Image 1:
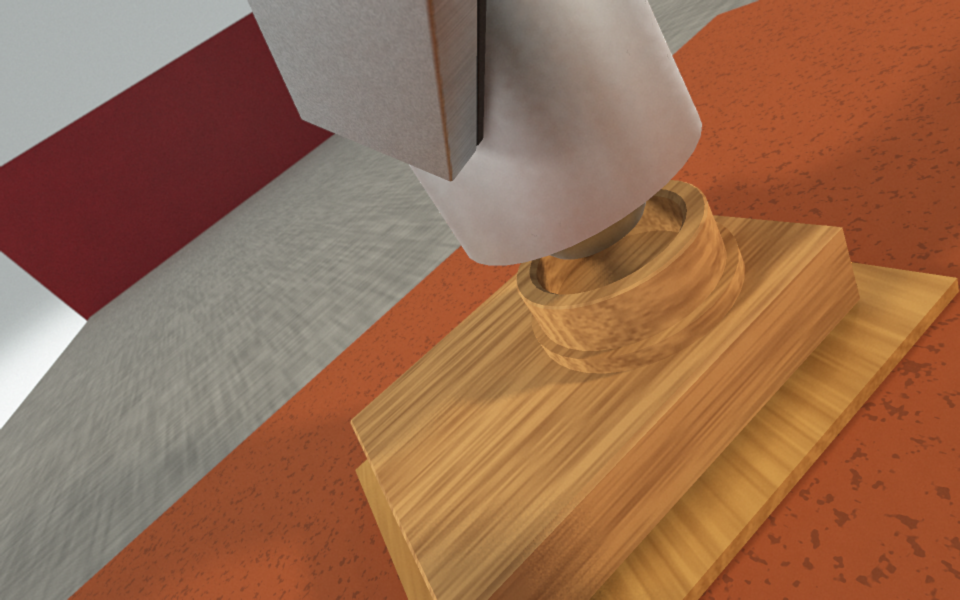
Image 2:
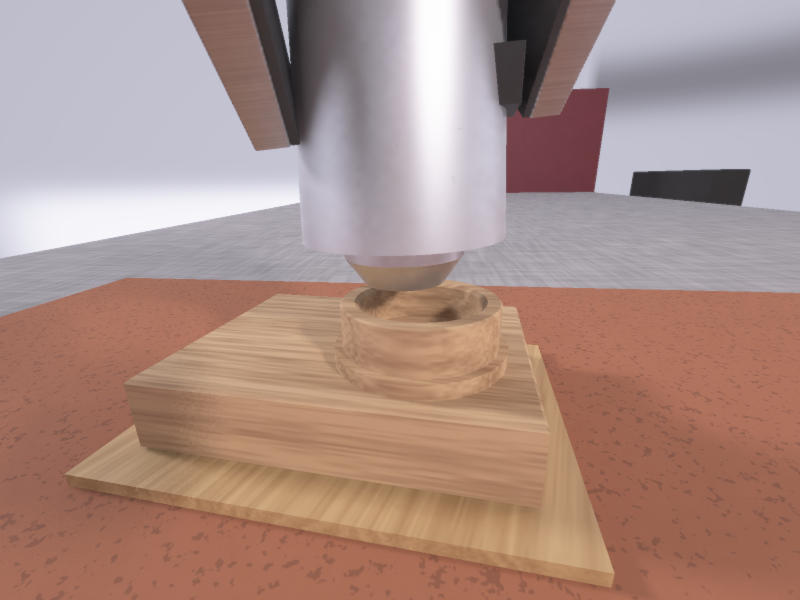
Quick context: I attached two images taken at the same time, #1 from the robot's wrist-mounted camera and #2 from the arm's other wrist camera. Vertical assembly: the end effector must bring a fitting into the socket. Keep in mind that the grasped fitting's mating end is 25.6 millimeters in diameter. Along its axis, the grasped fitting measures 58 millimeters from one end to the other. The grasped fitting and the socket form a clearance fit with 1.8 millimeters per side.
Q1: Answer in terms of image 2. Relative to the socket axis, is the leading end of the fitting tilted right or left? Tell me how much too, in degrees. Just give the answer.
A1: right, 1 degree

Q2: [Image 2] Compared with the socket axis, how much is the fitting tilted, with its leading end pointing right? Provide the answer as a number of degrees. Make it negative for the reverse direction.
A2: 1

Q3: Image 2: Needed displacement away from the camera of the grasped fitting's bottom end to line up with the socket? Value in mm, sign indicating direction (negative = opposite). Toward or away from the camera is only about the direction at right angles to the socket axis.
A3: 4.2

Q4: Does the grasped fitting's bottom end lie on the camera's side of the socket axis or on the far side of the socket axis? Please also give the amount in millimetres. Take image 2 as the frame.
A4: camera's side, 4.2 mm
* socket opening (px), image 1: [602, 238]
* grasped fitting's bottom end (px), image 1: [595, 226]
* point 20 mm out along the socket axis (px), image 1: [554, 147]
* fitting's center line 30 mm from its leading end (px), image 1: [507, 67]
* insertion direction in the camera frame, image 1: [0.52, 0.73, 0.45]
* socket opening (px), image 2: [420, 298]
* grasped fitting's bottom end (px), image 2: [404, 279]
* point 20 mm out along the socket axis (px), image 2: [421, 212]
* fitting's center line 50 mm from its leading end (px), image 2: [396, 11]
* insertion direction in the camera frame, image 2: [0.01, 0.95, 0.31]
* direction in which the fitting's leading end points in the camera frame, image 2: [0.03, 0.95, 0.32]
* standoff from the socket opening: 5.7 mm
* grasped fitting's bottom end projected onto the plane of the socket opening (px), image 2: [405, 304]
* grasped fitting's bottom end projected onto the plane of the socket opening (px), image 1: [608, 251]

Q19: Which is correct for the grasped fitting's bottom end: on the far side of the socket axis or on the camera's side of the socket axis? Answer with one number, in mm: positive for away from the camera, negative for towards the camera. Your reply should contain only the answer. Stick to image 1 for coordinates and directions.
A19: -5.5

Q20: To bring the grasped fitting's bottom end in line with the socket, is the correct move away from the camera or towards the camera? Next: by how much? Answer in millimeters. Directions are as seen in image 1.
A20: away, 5.5 mm
